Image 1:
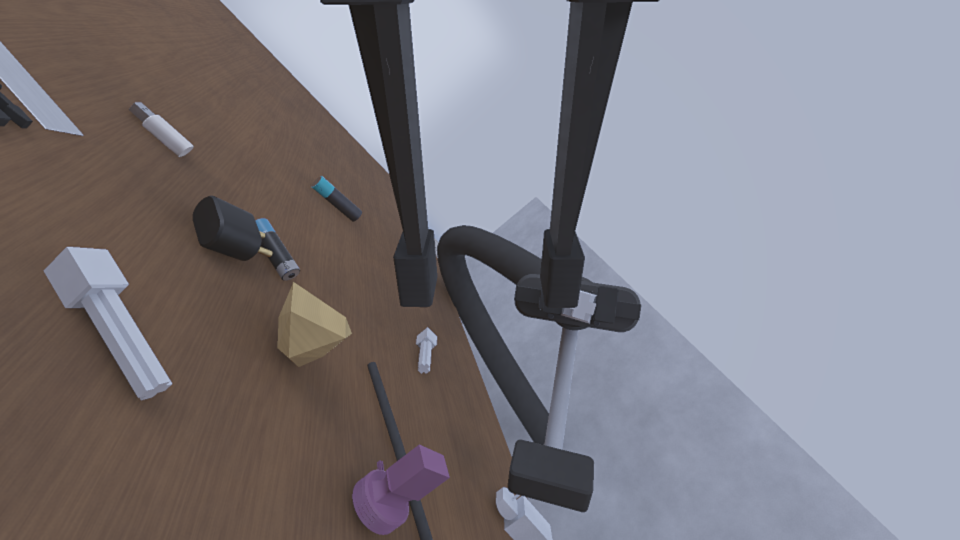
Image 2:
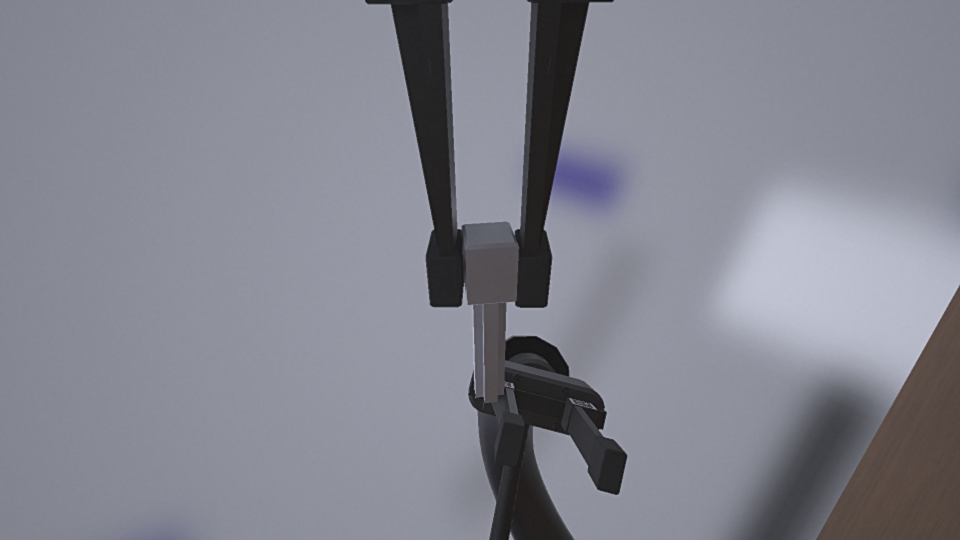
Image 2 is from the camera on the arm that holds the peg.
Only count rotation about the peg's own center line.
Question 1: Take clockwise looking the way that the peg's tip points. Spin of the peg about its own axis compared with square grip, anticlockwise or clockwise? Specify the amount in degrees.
8° anticlockwise
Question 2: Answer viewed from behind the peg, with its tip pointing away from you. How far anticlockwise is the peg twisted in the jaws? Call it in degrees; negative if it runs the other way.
8
